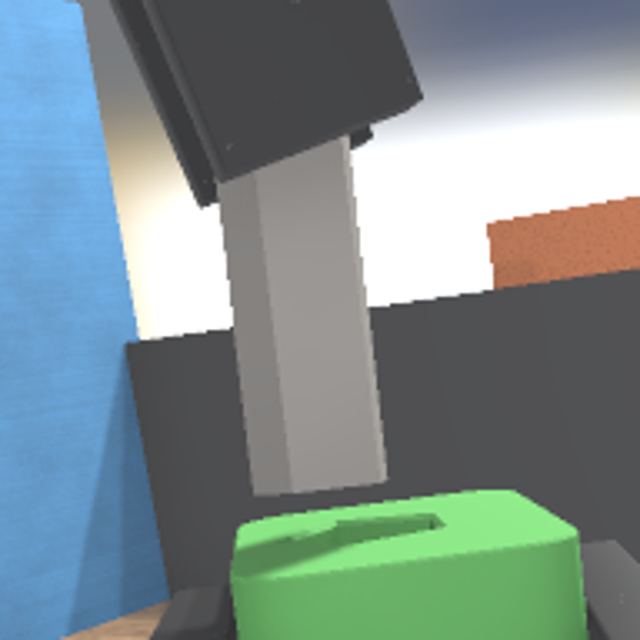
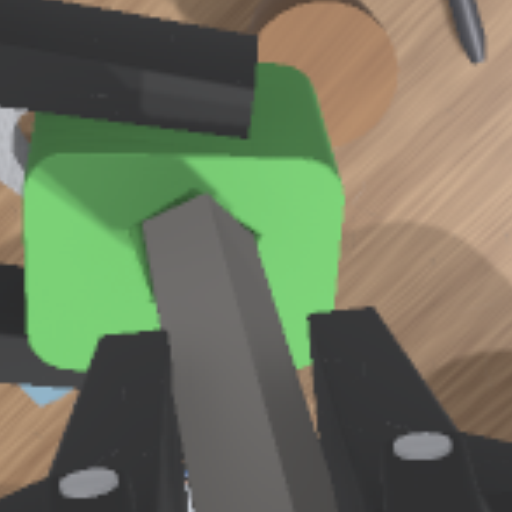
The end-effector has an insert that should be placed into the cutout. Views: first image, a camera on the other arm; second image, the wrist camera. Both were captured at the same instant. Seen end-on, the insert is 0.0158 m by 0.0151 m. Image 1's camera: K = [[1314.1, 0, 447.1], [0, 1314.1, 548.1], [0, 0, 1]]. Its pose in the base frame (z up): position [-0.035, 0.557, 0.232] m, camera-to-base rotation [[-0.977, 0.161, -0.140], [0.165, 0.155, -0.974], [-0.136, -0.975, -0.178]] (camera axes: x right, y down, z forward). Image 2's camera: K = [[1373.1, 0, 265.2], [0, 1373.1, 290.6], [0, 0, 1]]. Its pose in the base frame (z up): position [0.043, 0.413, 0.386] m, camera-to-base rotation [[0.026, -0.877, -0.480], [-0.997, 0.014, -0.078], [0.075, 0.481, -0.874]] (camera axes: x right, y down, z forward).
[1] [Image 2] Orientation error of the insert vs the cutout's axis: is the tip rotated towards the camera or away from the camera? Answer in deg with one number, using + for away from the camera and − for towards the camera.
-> -1
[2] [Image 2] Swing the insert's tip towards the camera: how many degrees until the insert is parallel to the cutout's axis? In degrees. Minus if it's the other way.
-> -1
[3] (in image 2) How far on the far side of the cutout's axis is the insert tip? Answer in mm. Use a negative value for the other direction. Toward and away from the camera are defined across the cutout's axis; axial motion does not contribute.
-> -4.1
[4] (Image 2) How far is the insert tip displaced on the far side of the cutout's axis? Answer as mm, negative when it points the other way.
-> -4.1
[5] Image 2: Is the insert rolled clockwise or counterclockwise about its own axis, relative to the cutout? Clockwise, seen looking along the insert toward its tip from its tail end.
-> Clockwise
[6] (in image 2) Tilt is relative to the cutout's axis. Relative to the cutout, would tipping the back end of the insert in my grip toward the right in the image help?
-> No
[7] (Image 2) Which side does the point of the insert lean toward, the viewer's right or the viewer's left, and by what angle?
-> The viewer's left, 5°
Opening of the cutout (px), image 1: x=366, y=529
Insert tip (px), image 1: x=325, y=487
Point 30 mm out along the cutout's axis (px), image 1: x=333, y=264
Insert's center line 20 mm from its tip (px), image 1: x=305, y=311
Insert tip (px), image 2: x=194, y=245
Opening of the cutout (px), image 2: x=192, y=252
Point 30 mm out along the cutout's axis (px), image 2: x=199, y=366
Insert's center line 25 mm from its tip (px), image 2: x=218, y=342
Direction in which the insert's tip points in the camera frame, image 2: [-0.16, -0.51, 0.84]
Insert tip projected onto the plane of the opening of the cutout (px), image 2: x=193, y=227
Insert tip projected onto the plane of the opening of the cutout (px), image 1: x=331, y=533
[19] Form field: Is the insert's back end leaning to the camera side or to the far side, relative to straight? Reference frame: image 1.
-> The back end leans 5° to the far side.
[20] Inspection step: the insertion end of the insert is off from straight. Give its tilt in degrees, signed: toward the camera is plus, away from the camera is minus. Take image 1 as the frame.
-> 5°
